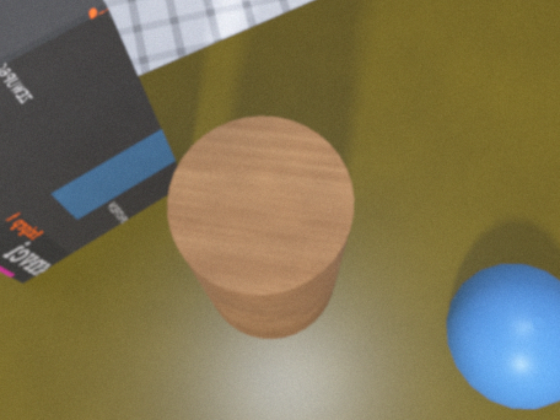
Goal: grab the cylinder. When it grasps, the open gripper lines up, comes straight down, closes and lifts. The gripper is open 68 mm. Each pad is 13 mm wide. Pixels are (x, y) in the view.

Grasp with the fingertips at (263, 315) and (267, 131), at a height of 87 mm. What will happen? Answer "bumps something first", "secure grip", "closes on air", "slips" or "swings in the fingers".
secure grip
